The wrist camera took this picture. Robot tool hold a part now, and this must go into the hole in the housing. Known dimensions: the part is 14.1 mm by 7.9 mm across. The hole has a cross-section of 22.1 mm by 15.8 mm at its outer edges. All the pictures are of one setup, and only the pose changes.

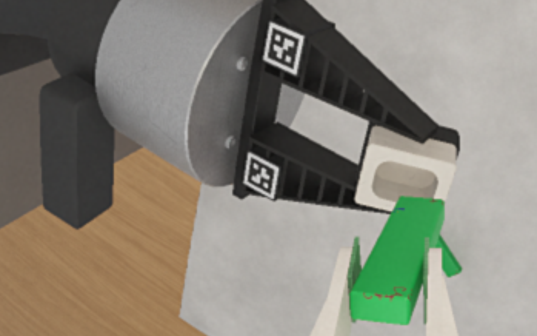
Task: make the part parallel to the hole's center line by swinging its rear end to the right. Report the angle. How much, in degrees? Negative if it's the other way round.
9
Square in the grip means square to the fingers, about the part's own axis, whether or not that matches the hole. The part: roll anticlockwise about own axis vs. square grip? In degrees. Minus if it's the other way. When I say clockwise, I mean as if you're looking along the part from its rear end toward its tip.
-1
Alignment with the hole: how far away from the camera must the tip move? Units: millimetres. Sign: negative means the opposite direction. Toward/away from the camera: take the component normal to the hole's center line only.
9
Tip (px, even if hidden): (421, 208)
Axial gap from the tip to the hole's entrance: 27 mm

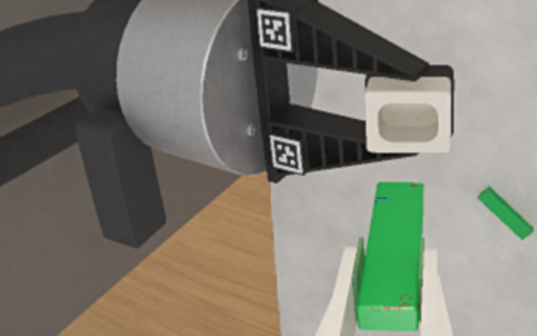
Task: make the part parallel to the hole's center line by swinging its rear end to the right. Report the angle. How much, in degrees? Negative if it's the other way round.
0
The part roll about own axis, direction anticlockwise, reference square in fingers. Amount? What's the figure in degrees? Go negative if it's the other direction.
0
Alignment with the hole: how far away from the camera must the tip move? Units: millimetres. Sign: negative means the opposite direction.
0
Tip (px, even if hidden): (400, 192)
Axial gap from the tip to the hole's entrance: 48 mm

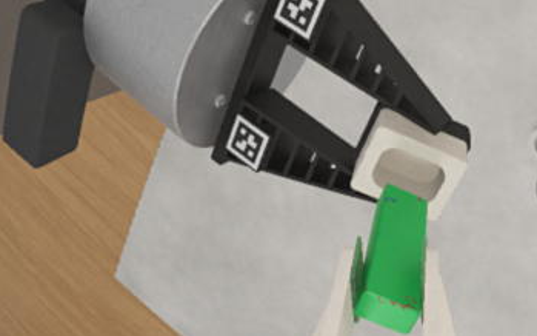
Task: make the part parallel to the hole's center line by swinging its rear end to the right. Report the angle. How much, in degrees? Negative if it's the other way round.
1
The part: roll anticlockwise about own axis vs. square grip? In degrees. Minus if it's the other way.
-26
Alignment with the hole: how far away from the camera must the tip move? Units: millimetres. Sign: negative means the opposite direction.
-2
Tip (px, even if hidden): (402, 201)
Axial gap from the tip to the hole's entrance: 12 mm

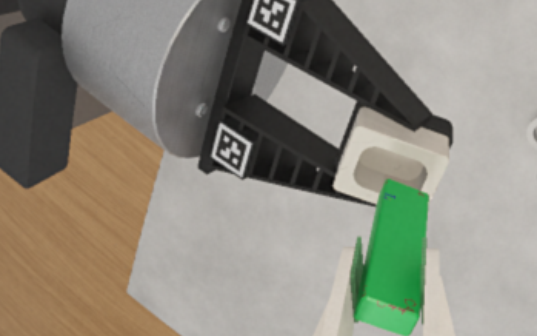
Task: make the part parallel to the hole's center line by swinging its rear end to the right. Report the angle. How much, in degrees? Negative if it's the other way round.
2
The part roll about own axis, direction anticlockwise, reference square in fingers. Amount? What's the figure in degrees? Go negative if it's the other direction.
-23
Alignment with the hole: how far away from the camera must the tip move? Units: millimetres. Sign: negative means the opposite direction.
-1
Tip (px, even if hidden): (403, 195)
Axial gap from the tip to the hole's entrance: 9 mm

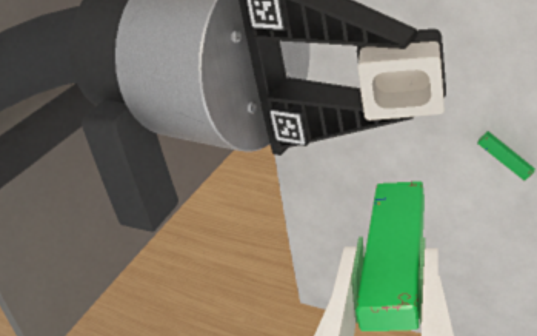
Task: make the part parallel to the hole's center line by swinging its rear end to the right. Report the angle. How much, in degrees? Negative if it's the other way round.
3
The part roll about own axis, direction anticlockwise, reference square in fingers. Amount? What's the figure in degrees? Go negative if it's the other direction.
4
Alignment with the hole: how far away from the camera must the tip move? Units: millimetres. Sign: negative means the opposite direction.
-2
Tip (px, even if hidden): (400, 192)
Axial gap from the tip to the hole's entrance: 61 mm

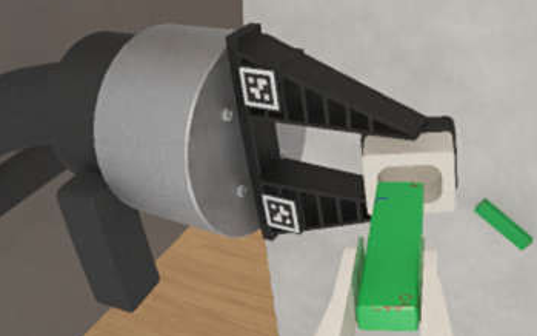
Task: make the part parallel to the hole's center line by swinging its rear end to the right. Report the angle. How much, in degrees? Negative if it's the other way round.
3
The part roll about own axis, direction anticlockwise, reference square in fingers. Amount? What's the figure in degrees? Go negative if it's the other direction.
0
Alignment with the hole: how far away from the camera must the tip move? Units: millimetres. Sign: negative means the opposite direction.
13
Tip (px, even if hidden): (400, 192)
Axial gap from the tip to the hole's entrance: 24 mm

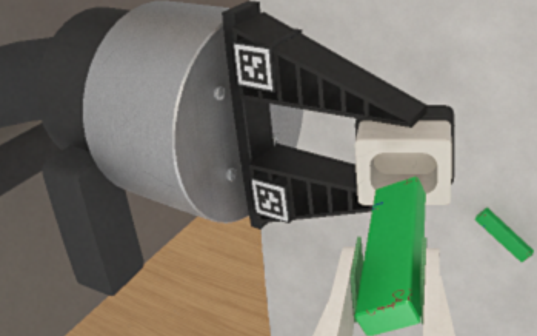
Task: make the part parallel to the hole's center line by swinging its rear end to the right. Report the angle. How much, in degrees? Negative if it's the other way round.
1
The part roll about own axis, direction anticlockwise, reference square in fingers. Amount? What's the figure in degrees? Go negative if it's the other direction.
21
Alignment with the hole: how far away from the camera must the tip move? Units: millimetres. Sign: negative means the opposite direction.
4
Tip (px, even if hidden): (400, 192)
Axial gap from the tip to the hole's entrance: 17 mm
